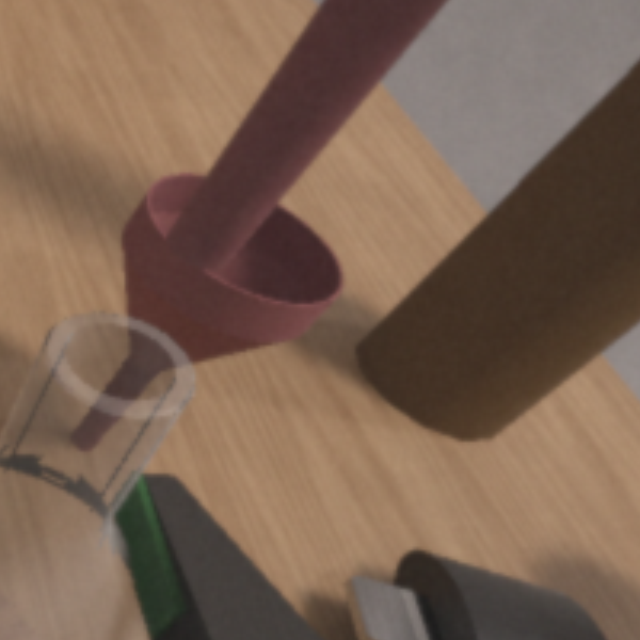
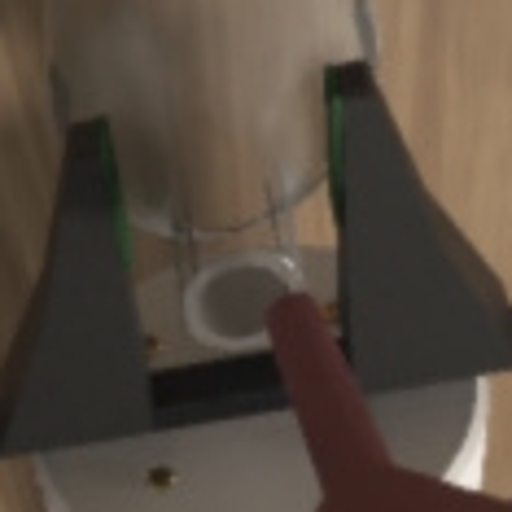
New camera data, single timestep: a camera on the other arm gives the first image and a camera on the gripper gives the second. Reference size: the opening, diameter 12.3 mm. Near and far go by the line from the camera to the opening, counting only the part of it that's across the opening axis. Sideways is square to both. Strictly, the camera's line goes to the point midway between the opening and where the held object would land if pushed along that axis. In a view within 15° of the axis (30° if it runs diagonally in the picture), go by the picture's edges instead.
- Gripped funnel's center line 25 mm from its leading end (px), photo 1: [372, 14]
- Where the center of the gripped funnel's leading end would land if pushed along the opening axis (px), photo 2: [281, 258]
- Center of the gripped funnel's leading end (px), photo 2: [290, 314]
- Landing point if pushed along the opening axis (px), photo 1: [153, 325]

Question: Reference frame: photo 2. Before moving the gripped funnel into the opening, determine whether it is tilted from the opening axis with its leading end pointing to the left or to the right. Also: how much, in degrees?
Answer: Left, 8°

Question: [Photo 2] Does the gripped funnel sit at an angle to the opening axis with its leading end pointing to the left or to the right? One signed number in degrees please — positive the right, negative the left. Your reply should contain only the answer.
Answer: -8
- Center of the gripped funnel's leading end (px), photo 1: [196, 249]
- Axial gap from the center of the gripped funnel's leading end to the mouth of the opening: 10.6 mm
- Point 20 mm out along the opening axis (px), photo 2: [258, 409]
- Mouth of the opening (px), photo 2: [242, 303]

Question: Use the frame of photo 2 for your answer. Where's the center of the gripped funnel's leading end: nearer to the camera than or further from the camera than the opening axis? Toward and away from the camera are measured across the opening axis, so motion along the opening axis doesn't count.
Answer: Nearer

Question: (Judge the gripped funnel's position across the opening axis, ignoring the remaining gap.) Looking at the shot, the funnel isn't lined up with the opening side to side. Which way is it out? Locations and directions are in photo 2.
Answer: Right

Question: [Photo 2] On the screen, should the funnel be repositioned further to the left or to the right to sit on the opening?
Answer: It should be repositioned further to the left.
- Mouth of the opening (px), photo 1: [120, 360]
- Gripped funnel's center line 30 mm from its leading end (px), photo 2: [360, 484]

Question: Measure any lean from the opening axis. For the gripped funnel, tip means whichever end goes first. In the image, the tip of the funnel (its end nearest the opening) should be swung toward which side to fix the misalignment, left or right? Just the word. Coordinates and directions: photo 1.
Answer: right

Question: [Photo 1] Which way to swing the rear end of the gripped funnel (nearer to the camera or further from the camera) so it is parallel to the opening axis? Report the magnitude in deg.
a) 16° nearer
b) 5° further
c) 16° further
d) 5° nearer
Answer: d
